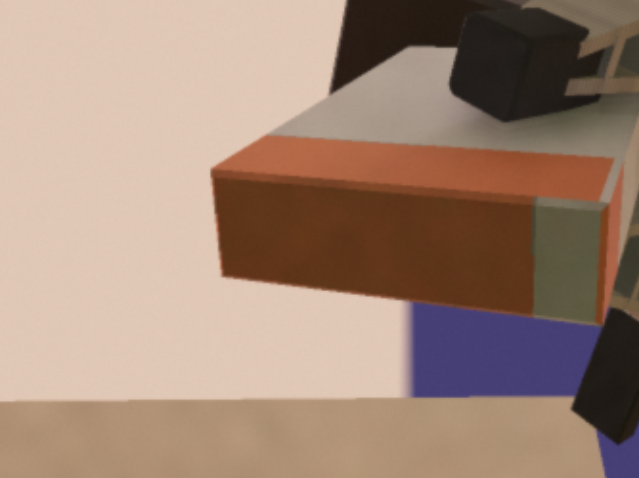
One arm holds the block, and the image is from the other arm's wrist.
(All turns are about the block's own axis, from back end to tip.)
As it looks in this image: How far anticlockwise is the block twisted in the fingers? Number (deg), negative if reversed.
15.1
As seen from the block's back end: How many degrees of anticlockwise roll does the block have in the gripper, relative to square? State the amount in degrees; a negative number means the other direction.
-15.1
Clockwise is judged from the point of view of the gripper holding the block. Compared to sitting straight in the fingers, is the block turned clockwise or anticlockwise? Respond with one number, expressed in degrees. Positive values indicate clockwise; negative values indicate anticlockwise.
15.1
